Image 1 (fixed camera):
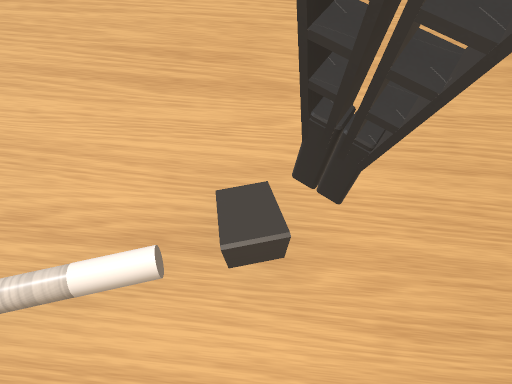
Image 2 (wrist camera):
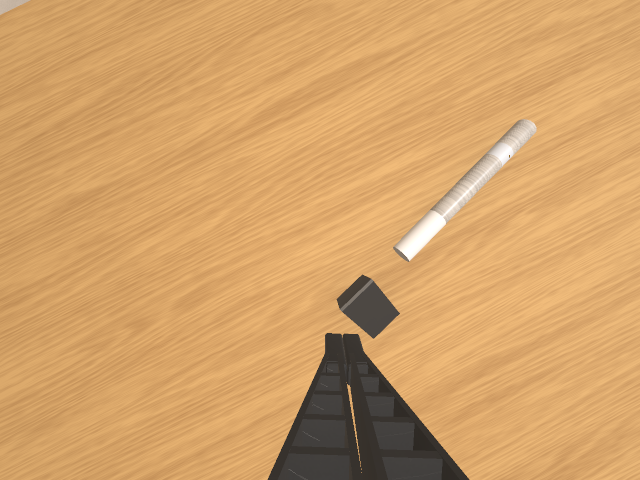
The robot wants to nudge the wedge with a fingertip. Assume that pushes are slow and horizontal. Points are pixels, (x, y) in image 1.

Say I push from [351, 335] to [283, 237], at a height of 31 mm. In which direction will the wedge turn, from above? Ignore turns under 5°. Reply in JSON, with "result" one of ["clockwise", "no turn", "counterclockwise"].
{"result": "counterclockwise"}
